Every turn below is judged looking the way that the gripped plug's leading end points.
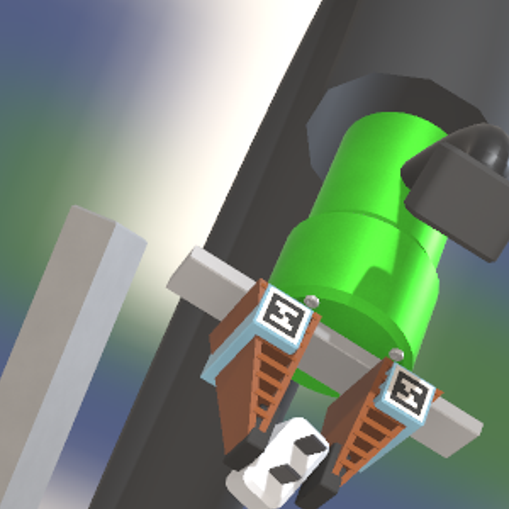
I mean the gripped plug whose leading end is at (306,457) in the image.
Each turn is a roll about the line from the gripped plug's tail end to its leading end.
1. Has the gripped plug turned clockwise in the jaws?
no
